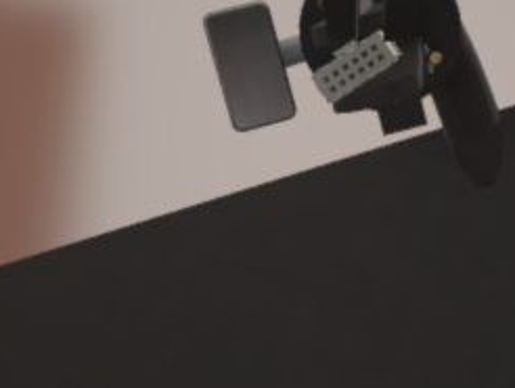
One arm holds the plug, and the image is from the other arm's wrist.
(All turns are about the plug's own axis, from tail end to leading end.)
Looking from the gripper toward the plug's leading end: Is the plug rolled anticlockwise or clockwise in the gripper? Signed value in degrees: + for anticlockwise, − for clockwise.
-19
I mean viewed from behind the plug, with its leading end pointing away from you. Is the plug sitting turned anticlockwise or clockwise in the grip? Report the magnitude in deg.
19 degrees clockwise
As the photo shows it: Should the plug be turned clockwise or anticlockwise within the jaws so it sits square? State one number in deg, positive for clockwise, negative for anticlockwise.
19
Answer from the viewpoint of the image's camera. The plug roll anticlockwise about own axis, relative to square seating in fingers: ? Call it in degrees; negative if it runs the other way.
19
